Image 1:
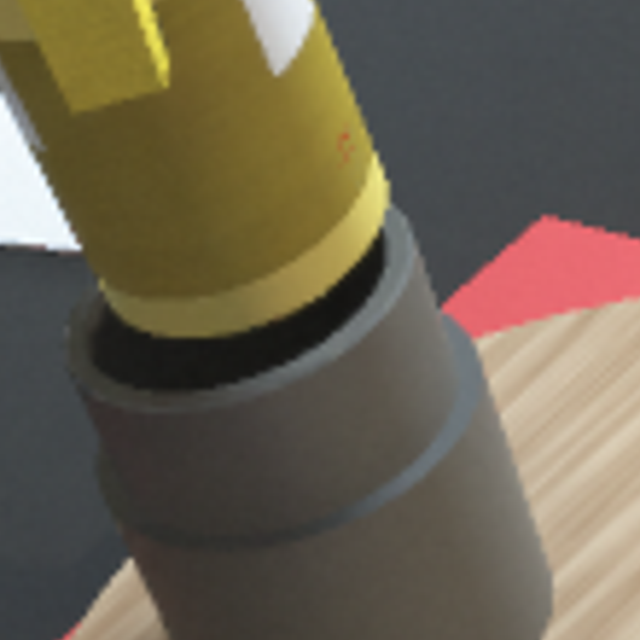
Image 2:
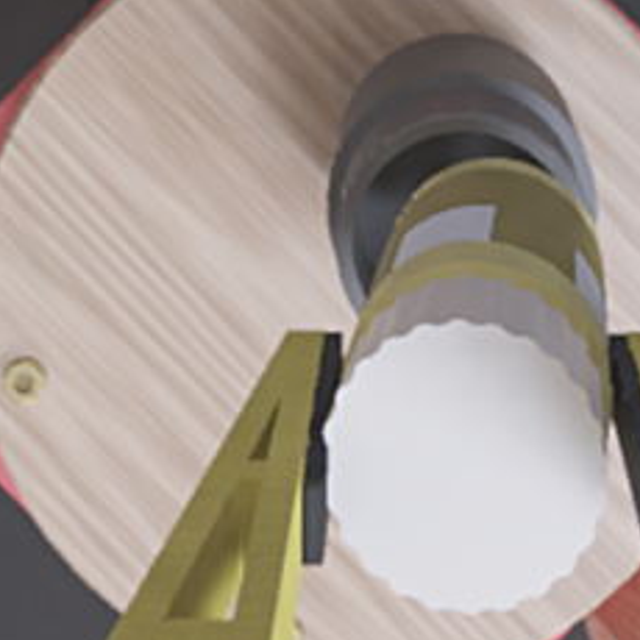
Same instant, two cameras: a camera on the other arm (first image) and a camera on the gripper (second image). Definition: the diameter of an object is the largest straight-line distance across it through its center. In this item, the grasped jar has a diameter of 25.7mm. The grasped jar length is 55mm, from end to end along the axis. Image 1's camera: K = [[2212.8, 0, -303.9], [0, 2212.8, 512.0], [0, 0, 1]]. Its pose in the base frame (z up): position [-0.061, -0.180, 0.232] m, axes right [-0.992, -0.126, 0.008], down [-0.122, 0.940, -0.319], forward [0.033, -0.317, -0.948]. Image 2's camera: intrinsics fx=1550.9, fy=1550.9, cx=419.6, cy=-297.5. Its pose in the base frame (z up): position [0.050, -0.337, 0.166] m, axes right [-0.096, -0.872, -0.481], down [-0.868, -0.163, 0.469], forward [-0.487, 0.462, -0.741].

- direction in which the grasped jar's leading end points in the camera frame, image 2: [0.10, 0.04, 0.99]

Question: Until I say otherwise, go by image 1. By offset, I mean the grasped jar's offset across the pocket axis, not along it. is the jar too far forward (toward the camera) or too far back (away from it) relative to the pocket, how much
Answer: too far back, 3 mm
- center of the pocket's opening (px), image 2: (464, 244)
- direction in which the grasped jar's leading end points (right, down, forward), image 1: [0.48, 0.65, 0.59]
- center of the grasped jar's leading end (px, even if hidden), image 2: (496, 262)
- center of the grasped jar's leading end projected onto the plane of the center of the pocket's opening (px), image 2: (495, 259)
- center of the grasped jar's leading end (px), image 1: (247, 249)
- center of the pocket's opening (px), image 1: (231, 289)
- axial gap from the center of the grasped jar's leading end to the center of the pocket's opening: 1 mm
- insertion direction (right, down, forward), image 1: [0.44, 0.72, 0.53]

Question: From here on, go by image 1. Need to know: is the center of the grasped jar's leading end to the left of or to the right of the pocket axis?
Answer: right

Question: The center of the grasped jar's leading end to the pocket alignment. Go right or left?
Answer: left
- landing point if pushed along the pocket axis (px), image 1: (252, 259)

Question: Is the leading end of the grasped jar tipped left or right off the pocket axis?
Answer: right

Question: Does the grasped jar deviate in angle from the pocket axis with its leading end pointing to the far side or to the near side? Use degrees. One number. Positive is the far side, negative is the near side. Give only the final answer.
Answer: 5

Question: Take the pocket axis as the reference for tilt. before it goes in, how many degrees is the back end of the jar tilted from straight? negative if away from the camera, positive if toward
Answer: +5°
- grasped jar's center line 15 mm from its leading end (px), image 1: (189, 120)
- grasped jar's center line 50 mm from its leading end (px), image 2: (468, 440)

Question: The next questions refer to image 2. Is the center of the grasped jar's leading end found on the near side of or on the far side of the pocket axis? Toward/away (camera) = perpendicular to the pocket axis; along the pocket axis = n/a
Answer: far side

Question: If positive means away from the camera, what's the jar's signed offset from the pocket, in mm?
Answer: +2 mm
